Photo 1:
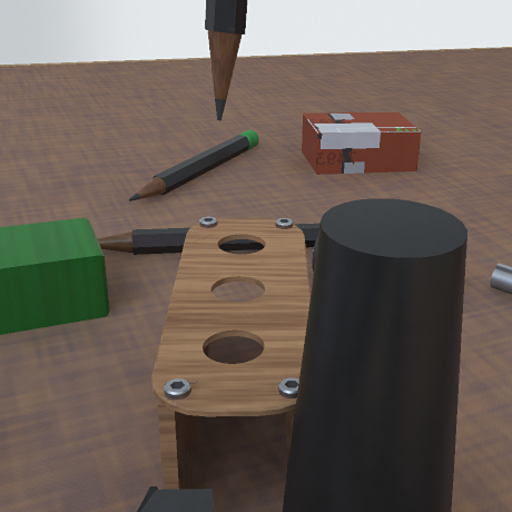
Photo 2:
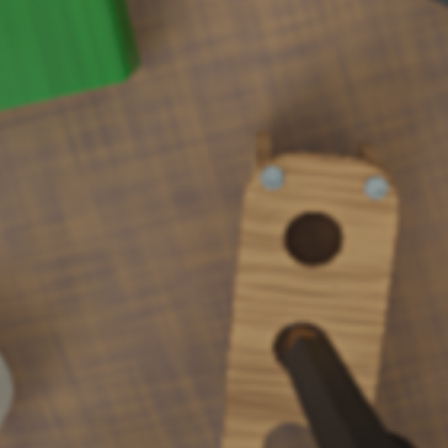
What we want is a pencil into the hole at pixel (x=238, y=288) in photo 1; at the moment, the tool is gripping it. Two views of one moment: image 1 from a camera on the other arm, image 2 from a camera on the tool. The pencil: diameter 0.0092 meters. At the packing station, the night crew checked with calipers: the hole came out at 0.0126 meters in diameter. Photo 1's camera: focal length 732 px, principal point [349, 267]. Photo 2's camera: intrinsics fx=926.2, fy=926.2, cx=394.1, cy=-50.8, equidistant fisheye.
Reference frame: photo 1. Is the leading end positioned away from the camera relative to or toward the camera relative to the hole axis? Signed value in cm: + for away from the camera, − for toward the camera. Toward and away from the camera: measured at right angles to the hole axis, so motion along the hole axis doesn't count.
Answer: 1.99
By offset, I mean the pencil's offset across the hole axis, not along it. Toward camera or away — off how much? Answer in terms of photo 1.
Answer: 19.9 mm away from the camera.
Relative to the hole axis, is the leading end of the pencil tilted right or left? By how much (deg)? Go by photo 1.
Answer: Left, 5 deg
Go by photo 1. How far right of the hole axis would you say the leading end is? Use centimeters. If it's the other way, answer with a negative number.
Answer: -0.39
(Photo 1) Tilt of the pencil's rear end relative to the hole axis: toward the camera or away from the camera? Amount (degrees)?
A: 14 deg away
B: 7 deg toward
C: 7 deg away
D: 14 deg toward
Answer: C
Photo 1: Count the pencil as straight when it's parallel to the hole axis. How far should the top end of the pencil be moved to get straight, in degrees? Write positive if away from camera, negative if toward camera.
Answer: -7°
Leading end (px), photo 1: [219, 120]
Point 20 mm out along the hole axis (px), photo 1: [237, 210]
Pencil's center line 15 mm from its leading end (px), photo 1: [223, 55]
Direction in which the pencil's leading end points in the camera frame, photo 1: [-0.12, 0.94, 0.32]
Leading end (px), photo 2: [294, 325]
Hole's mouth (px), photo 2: [301, 348]
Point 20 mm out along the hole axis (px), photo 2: [307, 389]
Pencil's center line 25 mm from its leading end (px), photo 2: [317, 371]
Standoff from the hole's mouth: 3.49 cm
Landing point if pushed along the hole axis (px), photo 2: [287, 261]
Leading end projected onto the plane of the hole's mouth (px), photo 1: [221, 252]
